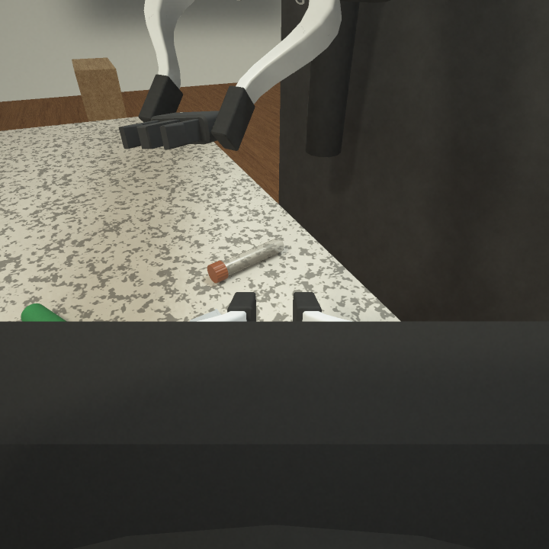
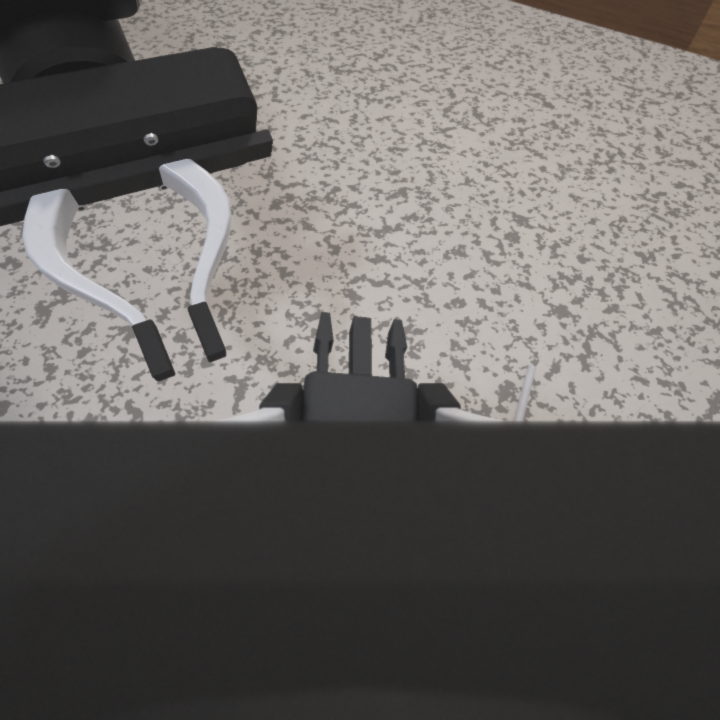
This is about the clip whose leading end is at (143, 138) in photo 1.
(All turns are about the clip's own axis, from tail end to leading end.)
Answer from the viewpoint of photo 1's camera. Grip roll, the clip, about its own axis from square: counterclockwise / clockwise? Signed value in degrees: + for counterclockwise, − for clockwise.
+10
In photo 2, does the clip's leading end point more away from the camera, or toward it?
away
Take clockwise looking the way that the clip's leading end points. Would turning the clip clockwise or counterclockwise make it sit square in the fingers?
counterclockwise
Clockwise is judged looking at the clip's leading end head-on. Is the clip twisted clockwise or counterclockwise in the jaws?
counterclockwise
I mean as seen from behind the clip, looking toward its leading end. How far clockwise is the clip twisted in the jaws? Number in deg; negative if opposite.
+10
